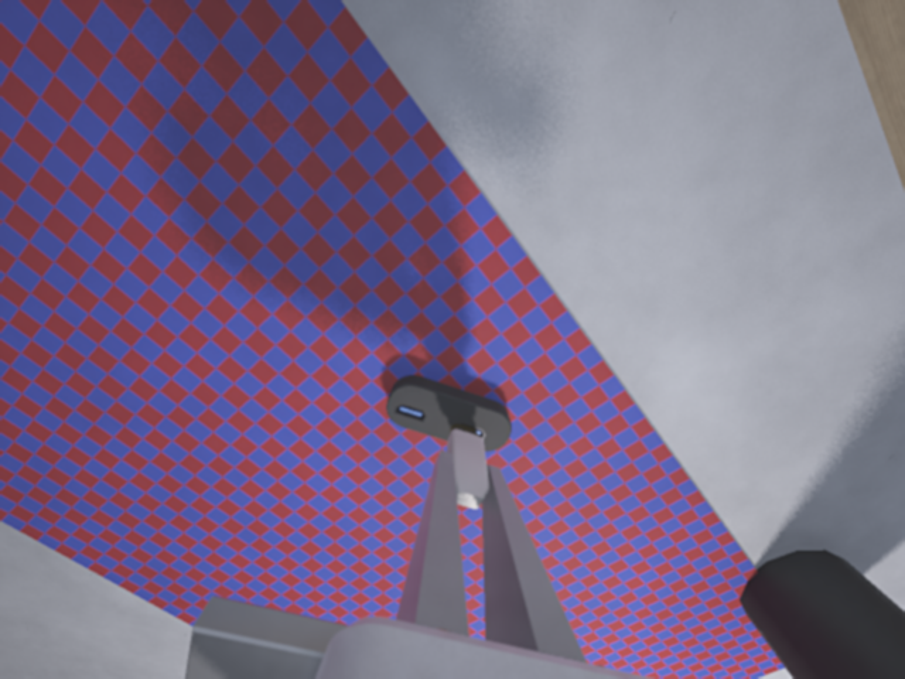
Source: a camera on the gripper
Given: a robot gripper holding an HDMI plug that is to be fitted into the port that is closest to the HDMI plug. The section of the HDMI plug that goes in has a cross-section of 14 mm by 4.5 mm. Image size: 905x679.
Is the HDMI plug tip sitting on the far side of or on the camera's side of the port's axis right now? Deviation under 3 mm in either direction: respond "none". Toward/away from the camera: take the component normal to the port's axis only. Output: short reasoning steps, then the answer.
Leading end at (464, 429), port at (470, 431)
Gap along the axis ≈ 0.2 mm
Pushed straight in, it lands at (464, 429)
Its miss has a component of 2.6 px towards the camera
Scale that way ≈ 1.64 px/mm
Offset = 2.6 / 1.64 = 1.6 mm
=> none
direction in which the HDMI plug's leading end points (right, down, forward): [-0.01, -0.36, 0.93]
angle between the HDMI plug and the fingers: 0 degrees
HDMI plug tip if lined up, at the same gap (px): (470, 431)
